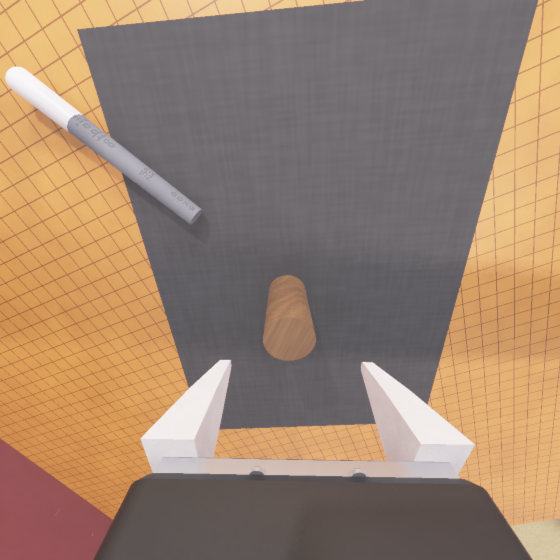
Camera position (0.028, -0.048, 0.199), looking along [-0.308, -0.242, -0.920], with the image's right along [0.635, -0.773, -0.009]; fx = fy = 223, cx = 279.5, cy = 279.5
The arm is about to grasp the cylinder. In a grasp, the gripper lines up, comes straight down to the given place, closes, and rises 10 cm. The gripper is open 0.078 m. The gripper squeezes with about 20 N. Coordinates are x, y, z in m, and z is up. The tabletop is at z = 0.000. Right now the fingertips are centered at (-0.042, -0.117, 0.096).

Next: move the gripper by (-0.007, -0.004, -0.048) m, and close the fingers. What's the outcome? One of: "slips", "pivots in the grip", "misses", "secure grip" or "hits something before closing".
secure grip

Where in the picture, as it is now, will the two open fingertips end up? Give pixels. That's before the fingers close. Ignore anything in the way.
(242, 326) and (338, 328)

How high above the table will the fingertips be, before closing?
0.048 m

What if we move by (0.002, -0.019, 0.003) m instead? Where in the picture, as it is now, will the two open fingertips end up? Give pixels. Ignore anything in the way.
(257, 379) and (386, 381)

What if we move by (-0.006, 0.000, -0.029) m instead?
(234, 338) and (341, 340)
